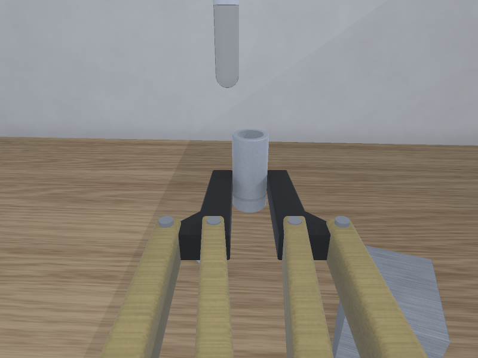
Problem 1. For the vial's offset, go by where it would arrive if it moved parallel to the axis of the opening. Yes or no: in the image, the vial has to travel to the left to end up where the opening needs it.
No
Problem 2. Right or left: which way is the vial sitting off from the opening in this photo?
left
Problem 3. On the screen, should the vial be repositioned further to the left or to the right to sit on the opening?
It should be repositioned further to the right.
